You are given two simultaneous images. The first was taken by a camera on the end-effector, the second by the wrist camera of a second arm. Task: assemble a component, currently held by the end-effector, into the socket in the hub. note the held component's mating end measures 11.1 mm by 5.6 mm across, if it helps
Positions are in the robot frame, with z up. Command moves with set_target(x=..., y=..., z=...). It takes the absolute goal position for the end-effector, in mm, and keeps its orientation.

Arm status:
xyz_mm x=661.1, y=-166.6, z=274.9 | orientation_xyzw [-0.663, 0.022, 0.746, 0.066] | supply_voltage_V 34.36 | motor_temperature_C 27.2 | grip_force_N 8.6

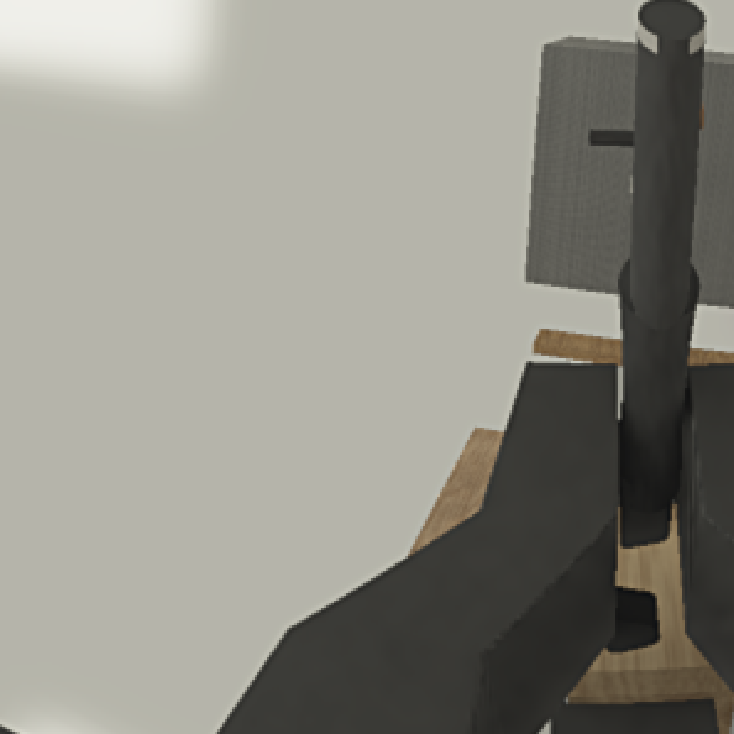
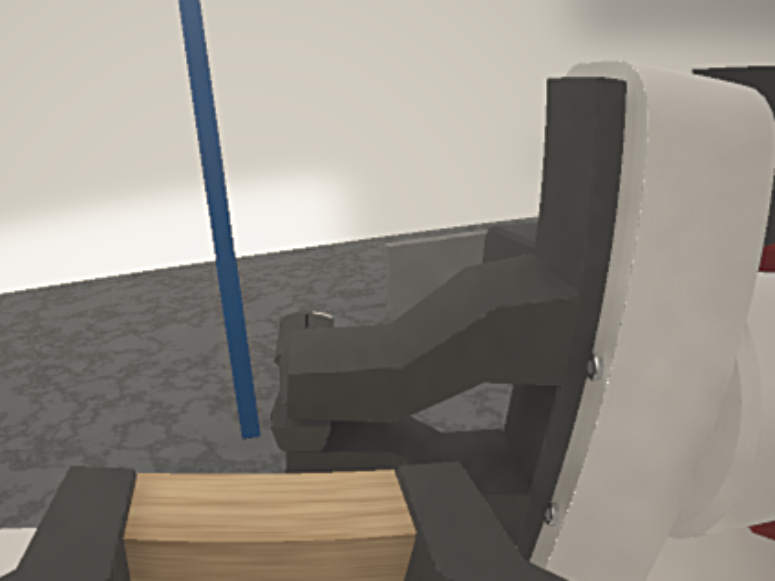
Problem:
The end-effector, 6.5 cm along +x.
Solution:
set_target(x=726.1, y=-166.6, z=274.9)
